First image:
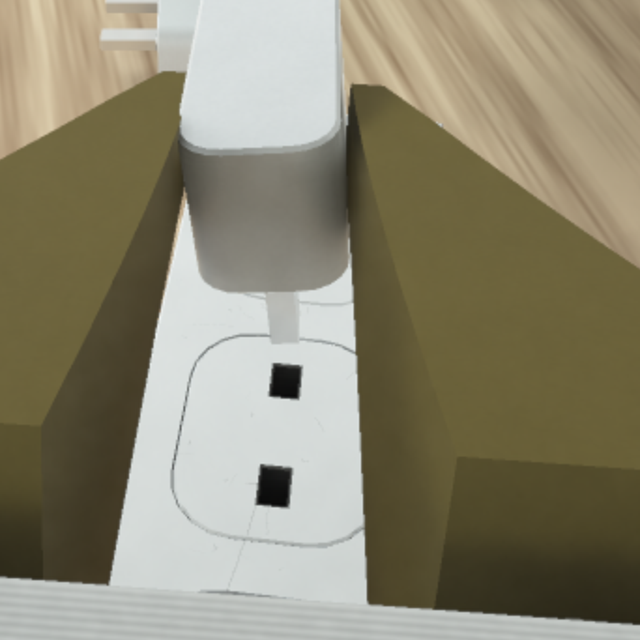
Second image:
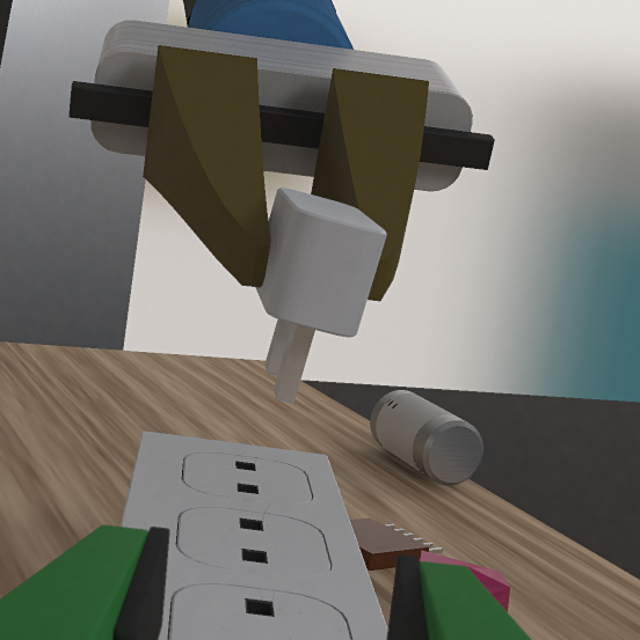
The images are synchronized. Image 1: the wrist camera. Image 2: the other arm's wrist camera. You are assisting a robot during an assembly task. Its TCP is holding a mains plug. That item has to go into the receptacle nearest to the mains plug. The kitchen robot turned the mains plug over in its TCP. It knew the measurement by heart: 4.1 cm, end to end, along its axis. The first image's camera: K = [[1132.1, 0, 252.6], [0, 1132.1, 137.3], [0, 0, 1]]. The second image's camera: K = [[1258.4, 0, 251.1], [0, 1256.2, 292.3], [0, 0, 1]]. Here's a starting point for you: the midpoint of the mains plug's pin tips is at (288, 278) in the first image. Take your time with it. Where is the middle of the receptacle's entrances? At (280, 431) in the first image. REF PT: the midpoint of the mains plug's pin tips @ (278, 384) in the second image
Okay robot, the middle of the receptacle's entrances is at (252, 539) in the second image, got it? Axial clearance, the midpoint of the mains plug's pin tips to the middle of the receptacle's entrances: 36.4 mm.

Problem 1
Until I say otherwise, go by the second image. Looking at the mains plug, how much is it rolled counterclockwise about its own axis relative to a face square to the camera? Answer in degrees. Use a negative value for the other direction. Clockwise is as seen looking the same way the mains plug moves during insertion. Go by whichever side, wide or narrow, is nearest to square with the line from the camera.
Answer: 9.5
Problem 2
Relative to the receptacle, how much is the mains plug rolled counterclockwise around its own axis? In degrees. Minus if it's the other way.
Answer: 3.3
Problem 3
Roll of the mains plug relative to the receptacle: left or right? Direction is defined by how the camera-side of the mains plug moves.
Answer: right
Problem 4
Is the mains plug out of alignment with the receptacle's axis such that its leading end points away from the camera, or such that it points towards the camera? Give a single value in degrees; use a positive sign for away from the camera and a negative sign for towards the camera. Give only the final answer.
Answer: 2.2
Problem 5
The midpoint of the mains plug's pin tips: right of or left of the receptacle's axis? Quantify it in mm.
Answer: right, 0.5 mm
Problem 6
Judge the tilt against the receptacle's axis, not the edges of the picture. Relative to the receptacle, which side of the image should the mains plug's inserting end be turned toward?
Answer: Right
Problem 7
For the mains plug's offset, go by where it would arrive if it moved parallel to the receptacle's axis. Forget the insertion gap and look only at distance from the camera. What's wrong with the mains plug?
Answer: Too close to the camera.
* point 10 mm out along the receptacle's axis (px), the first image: (282, 393)
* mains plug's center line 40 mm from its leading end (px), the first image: (264, 54)
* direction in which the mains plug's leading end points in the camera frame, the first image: [0.10, 0.82, 0.57]
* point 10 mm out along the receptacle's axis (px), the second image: (259, 497)
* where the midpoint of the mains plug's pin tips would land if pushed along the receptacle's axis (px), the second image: (254, 540)
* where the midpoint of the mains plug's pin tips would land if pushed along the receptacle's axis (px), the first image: (278, 427)
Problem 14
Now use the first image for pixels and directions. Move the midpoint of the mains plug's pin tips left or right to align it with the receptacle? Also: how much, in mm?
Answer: right, 0.4 mm
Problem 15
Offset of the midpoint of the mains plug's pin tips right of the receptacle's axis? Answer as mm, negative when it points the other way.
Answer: -0.4
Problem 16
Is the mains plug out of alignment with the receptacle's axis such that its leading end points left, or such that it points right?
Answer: right
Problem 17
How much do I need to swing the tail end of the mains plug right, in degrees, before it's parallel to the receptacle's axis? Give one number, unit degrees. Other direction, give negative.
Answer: 7.3
